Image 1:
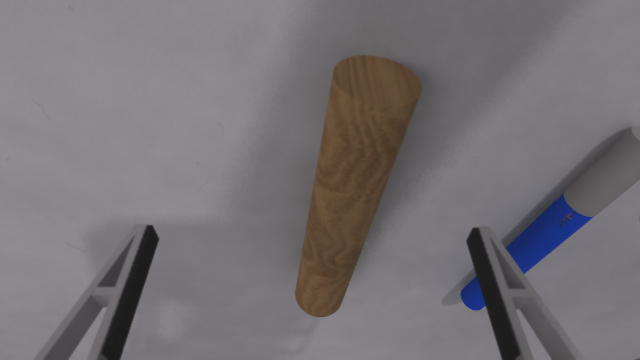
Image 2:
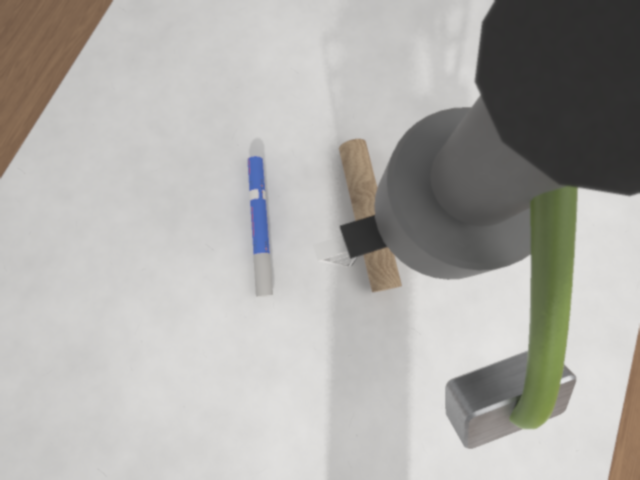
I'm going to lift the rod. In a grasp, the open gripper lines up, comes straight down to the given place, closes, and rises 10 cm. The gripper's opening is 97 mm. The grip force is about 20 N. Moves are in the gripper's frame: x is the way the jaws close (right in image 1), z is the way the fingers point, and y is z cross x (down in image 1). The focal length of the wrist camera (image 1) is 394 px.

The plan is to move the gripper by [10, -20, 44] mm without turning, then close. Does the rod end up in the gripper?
Yes.
